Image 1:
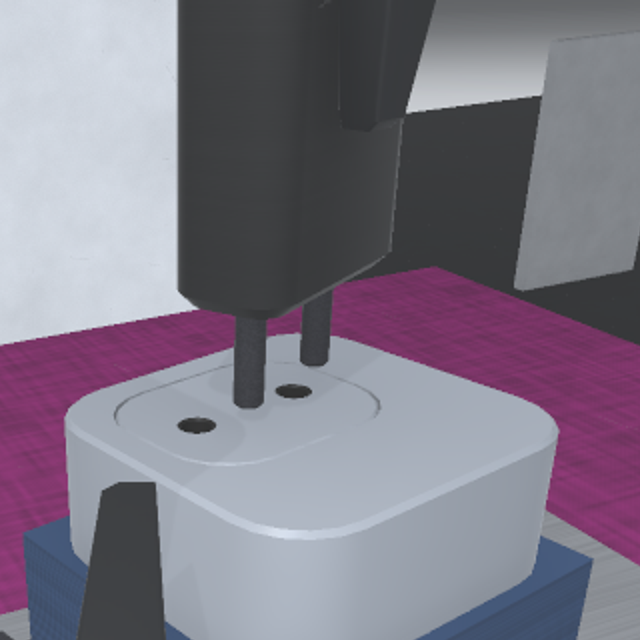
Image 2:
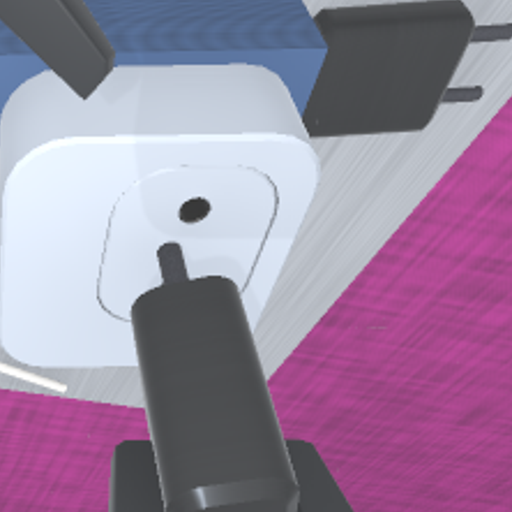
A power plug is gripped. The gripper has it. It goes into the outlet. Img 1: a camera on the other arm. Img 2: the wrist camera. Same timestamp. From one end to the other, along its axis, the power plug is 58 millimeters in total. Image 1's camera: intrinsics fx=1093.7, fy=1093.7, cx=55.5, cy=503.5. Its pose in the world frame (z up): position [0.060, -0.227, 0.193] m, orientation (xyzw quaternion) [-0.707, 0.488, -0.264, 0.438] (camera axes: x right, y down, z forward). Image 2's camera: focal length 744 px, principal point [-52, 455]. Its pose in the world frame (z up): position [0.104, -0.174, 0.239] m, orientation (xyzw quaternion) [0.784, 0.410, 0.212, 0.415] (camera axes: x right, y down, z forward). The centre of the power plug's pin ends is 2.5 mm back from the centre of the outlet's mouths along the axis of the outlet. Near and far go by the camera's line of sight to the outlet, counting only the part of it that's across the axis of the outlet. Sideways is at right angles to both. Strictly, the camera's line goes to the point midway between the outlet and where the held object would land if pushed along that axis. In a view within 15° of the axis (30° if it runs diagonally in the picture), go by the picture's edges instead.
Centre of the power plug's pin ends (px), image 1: [282, 383]
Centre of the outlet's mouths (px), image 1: [246, 407]
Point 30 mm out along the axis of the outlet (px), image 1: [252, 202]
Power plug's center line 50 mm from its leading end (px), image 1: [299, 14]
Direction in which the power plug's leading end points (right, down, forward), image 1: [0.05, 0.88, 0.48]
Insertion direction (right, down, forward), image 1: [0.05, 0.88, 0.48]
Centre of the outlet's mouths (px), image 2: [182, 252]
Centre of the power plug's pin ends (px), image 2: [171, 286]
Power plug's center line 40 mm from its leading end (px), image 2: [211, 457]
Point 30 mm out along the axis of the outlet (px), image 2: [212, 374]
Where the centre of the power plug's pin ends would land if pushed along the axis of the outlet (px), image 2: [169, 277]
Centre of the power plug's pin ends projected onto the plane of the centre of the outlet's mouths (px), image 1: [281, 398]
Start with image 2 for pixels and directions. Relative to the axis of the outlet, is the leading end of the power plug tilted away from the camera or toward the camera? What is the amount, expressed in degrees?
0 degrees
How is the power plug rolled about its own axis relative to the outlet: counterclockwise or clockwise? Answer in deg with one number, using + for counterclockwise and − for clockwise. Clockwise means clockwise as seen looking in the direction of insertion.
16
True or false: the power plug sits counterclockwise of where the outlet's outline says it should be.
True.
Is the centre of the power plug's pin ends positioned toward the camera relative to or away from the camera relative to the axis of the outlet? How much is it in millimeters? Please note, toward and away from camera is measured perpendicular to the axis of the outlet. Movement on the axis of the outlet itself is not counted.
Away, 5.3 mm
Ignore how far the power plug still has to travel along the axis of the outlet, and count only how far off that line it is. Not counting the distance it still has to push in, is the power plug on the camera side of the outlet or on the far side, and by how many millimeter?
On the far side, 5.3 mm.
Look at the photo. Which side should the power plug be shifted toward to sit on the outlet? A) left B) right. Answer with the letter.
B
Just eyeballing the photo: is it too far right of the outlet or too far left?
It's too far left.
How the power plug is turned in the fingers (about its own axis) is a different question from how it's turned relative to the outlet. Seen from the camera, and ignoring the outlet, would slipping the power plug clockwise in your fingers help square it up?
Yes
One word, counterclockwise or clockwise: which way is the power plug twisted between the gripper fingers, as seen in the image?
counterclockwise
